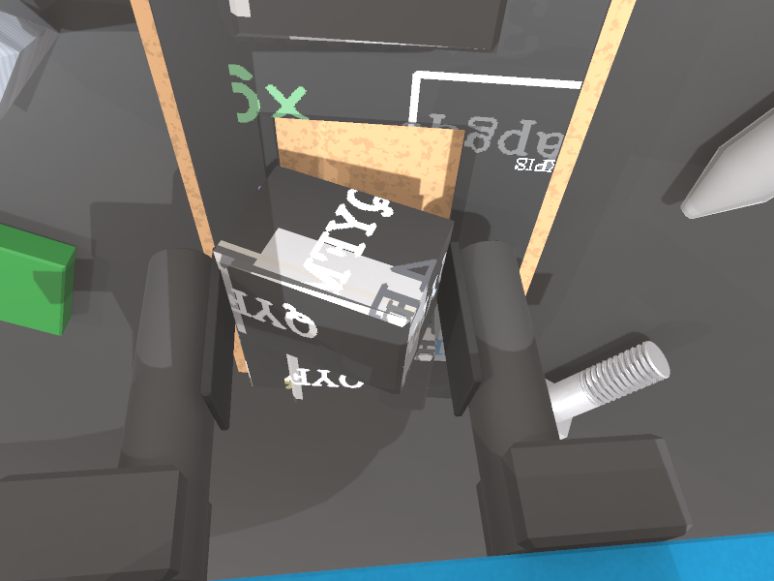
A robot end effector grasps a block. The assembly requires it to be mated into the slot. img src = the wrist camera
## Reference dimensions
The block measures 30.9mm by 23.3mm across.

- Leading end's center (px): (364, 236)
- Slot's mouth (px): (367, 187)
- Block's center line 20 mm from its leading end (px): (315, 323)
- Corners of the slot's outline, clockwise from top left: (270, 123), (467, 136), (447, 241), (284, 230)
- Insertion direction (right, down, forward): [0.04, -0.77, 0.63]
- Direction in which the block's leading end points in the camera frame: [0.36, -0.75, 0.55]
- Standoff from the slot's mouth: 5.5 mm
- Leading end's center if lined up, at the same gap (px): (365, 209)
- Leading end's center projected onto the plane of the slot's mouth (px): (366, 214)
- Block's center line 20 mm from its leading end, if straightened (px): (355, 326)

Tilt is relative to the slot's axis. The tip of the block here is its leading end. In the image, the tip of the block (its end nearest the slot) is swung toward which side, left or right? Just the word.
right

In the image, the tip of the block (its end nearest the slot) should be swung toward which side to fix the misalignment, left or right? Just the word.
left

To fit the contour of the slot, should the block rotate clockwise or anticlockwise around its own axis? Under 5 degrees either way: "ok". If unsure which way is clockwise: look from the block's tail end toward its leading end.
ok

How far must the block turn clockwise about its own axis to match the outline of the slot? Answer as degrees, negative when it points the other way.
-1

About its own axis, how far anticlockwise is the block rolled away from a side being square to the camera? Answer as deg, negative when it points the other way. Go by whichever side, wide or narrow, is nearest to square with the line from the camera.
18

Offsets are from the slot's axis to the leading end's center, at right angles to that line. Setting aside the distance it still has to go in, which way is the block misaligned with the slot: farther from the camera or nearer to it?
Farther

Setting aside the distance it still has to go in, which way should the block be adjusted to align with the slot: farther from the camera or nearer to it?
Nearer

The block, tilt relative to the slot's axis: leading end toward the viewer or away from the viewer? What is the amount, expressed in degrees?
Toward, 5 degrees

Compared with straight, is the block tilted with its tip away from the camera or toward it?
It's tilted with its tip toward the camera.
